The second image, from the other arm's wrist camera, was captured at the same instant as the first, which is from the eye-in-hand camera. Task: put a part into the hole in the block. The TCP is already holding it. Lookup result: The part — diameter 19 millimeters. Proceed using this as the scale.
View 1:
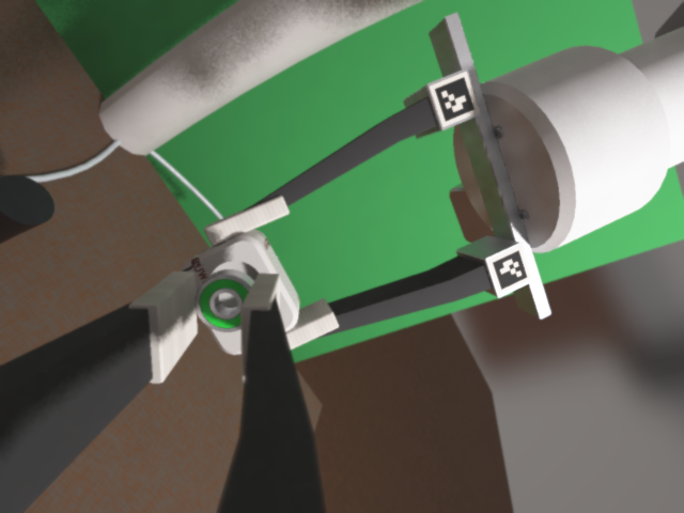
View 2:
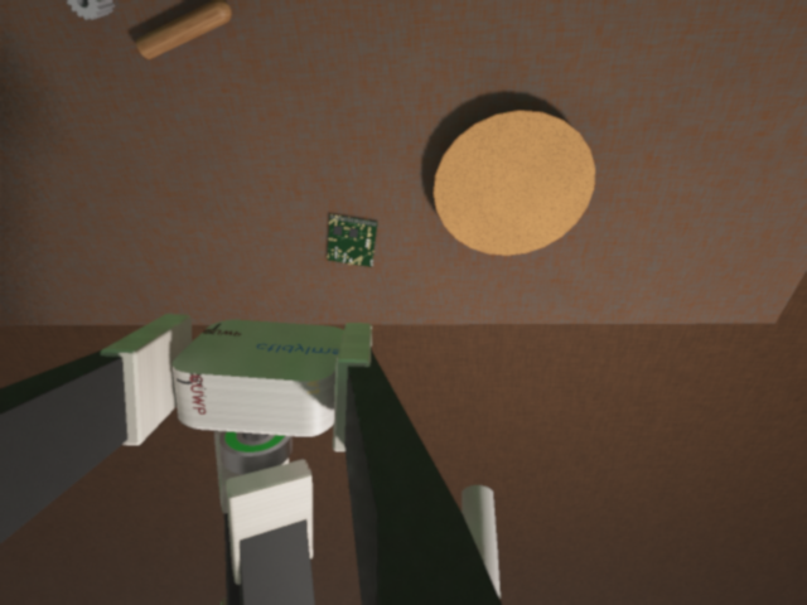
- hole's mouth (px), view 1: (236,288)
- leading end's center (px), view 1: (230,297)
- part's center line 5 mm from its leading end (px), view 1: (226,302)
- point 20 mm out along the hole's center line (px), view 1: (223,308)
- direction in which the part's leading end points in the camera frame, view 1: [-0.05, -0.21, 0.98]
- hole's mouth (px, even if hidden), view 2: (254,401)
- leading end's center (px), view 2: (256,433)
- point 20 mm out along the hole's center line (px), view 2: (257,463)
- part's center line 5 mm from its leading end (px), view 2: (257,448)
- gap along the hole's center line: 10.0 mm
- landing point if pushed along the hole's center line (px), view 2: (254,401)
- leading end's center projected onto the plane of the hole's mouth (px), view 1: (236,288)
